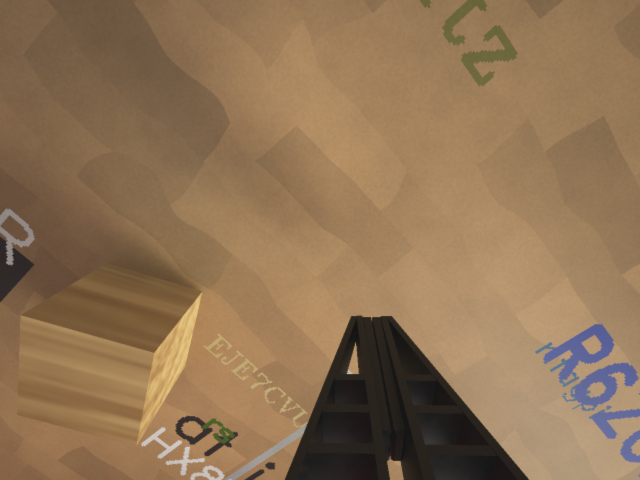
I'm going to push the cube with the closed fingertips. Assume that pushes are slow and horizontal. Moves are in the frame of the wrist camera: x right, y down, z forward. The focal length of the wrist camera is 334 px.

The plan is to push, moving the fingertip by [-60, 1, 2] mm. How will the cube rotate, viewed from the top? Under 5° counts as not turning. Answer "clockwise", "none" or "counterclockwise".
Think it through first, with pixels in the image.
The push goes from [370, 327] to [140, 328].
In the image, it goes mostly left.
The center of mass is at [120, 346]. Projected to the push's height, it's at [112, 354].
The push's line passes above the center of mass.
Pushing left, above the center of mass, turns it counterclockwise.
Answer: counterclockwise
